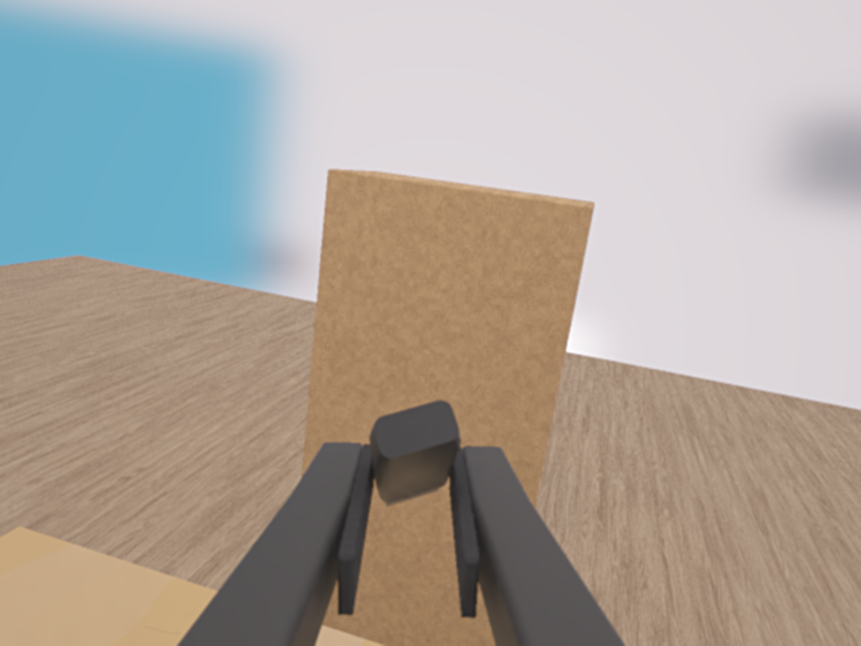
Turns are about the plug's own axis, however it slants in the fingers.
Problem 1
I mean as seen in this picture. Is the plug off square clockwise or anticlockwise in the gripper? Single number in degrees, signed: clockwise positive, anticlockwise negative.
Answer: -19

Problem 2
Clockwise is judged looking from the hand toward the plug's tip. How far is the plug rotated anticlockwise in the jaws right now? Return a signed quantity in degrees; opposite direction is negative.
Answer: 19

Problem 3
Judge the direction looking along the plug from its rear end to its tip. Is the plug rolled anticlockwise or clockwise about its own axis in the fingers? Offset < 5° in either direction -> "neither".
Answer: anticlockwise

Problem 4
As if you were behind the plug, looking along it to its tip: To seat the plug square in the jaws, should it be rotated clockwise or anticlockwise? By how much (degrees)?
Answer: clockwise, 19°
